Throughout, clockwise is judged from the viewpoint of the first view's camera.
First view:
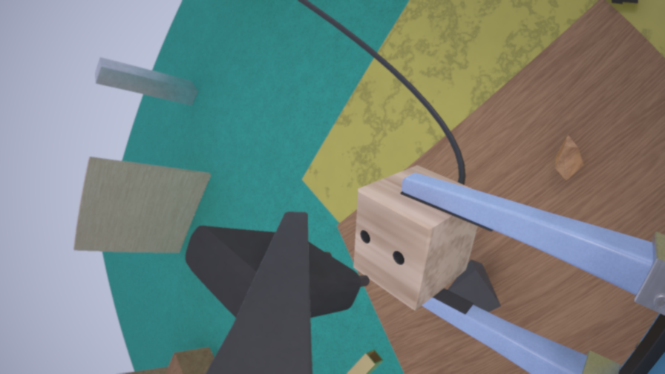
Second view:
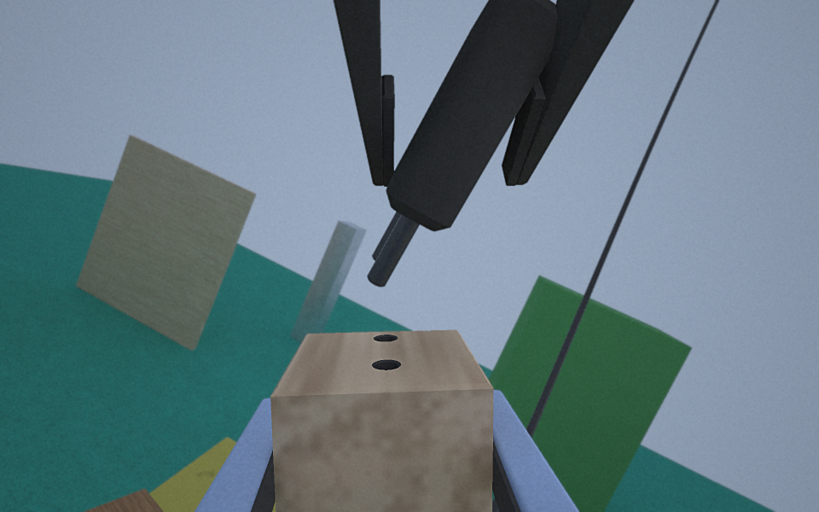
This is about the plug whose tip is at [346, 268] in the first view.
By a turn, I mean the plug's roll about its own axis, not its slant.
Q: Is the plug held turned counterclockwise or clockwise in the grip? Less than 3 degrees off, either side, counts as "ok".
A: ok
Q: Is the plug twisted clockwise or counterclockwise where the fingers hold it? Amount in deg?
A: Clockwise, 1.9 degrees
